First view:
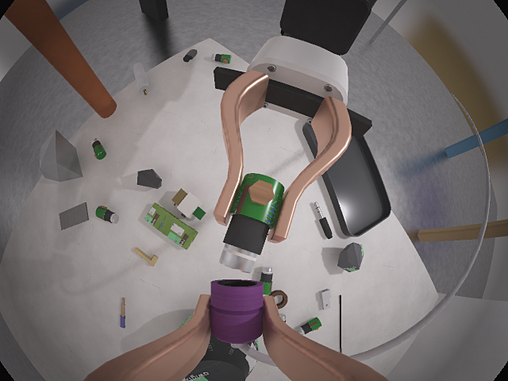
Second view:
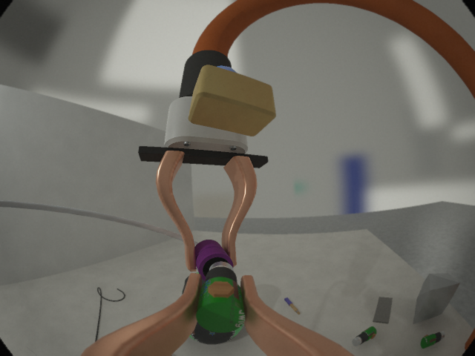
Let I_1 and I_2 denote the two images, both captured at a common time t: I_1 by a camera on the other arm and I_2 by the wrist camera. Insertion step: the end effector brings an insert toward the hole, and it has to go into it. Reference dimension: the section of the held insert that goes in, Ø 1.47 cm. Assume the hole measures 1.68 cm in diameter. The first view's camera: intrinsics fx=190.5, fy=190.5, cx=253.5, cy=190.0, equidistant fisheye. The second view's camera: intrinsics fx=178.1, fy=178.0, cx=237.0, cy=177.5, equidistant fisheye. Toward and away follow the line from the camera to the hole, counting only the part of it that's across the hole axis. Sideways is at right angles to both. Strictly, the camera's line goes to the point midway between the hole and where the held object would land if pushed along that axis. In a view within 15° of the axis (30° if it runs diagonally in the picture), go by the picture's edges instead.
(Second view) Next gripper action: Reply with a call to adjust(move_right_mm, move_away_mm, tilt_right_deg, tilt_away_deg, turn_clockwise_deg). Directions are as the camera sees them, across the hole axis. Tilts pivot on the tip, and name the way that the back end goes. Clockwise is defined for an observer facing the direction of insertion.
adjust(-2.0, 1.8, 16, 9, 0)
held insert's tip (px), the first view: (234, 267)
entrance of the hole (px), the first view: (237, 283)
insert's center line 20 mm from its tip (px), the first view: (250, 224)
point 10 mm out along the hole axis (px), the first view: (237, 261)
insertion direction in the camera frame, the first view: [-0.01, 0.95, -0.32]
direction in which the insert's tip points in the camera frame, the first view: [-0.32, 0.89, -0.31]
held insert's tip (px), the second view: (221, 271)
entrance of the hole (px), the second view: (216, 269)
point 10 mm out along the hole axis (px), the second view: (221, 277)
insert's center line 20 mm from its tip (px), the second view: (221, 291)
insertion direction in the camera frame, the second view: [-0.37, -0.05, 0.93]
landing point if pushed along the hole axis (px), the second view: (218, 265)
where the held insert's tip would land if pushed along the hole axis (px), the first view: (234, 283)
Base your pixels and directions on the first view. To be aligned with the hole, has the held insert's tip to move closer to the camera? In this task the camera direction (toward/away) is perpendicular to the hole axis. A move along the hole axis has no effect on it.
no
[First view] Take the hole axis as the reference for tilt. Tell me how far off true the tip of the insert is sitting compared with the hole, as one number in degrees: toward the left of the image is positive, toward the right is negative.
18.0°
